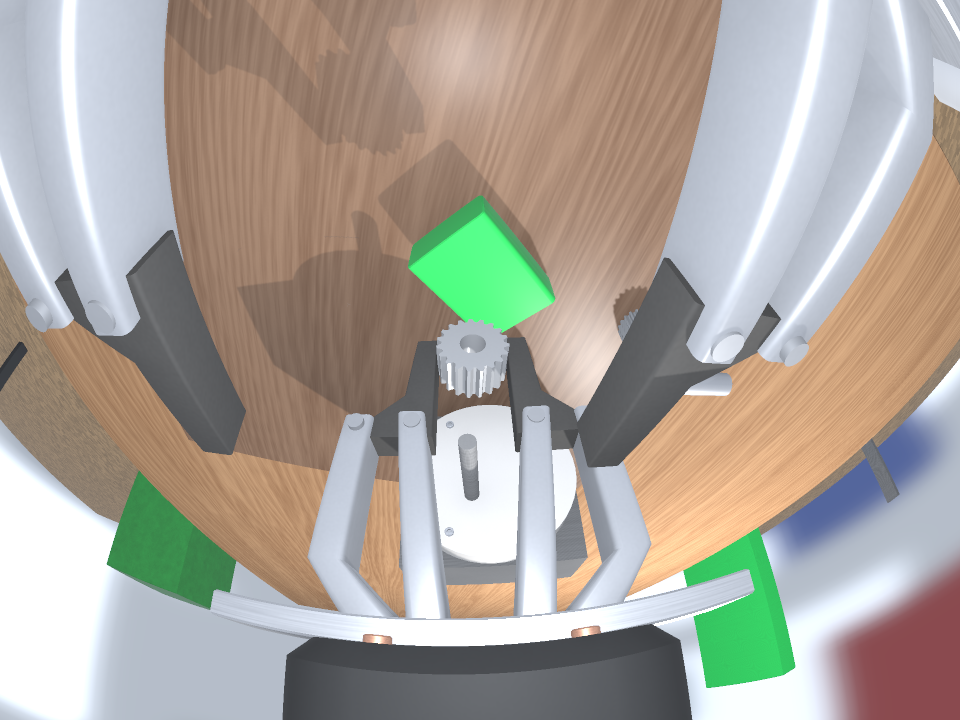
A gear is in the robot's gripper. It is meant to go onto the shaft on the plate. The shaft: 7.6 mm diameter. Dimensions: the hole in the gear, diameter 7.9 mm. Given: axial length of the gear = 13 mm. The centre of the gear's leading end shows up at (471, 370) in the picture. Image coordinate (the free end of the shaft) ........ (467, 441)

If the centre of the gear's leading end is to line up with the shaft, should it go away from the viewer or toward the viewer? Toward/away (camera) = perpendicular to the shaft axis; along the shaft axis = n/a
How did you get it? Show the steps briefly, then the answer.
Leading end at (471, 370), shaft at (467, 441)
Gap along the axis ≈ 38.7 mm
Pushed straight on, it lands at (475, 436)
Its miss has a component of 4.3 px away from the viewer
Scale that way ≈ 2.09 px/mm
Offset = 4.3 / 2.09 = 2.1 mm
So: toward

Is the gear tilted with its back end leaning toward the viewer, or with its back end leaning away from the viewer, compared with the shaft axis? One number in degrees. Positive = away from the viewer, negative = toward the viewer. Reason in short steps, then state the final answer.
Leading end at (471, 370)
10 mm back along its center line: (472, 349)
If it were straight, that would be at (470, 348)
The difference has a component of 1.3 px toward the viewer
At about 2.25 px/mm, that's 1.3 / 2.25 = 0.6 mm
Its back end leans asin(0.6 / 10) = 3° that way, so its leading end points away from the viewer
So: -3

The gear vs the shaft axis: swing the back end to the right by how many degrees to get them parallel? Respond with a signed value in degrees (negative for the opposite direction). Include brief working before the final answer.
Leading end at (471, 370)
10 mm back along its center line: (472, 349)
If it were straight, that would be at (470, 348)
The difference has a component of 1.7 px to the right
At about 3.28 px/mm, that's 1.7 / 3.28 = 0.5 mm
Its back end leans asin(0.5 / 10) = 3° that way, so its leading end points to the left
So: -3
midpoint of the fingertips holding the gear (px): (471, 350)
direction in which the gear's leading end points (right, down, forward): [-0.04, 0.67, 0.75]
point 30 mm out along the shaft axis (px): (463, 393)
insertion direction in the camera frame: [0.02, 0.71, 0.71]
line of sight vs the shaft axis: 33°
